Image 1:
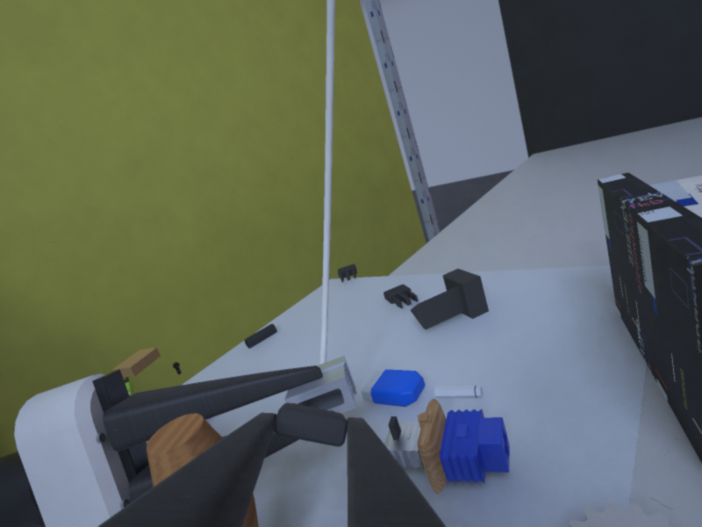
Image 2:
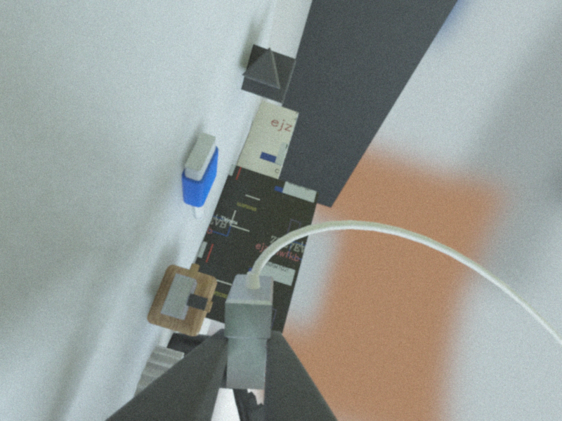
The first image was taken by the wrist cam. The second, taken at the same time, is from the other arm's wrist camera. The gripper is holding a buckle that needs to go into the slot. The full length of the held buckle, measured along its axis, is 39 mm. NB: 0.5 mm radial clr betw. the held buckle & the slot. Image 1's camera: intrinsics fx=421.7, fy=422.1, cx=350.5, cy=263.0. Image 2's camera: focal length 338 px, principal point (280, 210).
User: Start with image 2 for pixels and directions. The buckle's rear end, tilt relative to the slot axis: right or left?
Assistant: Right
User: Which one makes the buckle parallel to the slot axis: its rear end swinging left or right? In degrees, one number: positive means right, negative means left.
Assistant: -13
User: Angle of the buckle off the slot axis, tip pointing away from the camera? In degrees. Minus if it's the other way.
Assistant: -6
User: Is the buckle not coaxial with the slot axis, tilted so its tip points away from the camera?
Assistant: No
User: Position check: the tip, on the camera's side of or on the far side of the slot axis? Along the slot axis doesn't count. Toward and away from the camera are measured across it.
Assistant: Camera's side
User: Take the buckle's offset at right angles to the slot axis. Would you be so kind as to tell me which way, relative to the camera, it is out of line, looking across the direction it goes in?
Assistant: Toward the camera
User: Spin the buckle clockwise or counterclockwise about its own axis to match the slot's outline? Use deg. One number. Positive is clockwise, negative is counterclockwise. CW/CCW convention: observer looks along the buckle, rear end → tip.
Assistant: -32
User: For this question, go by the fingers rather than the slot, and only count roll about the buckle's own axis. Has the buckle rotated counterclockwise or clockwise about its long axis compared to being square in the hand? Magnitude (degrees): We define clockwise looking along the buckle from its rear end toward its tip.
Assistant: Clockwise, 8 deg
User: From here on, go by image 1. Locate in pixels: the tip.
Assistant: (311, 414)
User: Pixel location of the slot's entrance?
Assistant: (320, 403)
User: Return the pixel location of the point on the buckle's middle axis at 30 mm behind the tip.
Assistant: (311, 423)
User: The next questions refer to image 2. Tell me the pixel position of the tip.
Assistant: (247, 396)
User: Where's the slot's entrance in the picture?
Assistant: (248, 367)
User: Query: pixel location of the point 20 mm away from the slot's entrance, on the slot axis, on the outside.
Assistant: (246, 408)
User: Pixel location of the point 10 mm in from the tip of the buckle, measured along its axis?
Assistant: (251, 414)
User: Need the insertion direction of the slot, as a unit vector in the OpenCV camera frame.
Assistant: [0.06, -0.99, -0.13]
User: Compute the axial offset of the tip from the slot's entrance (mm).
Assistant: 11.6 mm
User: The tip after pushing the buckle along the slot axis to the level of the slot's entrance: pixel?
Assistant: (248, 372)
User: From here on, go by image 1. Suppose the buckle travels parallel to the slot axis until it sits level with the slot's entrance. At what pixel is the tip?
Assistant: (313, 405)
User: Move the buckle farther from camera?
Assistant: No
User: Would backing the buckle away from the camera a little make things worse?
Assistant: Yes
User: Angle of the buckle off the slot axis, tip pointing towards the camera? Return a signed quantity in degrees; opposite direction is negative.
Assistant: -14
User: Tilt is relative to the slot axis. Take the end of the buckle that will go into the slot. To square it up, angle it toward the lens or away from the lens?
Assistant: Toward the lens
